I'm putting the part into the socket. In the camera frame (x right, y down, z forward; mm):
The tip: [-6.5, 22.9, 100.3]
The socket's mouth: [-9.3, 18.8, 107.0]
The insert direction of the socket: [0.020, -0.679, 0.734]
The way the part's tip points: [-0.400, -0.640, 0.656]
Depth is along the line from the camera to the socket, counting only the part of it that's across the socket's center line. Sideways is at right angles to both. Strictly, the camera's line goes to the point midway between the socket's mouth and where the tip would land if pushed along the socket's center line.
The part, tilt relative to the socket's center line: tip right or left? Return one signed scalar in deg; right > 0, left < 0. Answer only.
-25
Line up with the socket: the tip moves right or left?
Left
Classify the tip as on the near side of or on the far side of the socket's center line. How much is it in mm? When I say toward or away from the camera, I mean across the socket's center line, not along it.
Near side, 1.8 mm
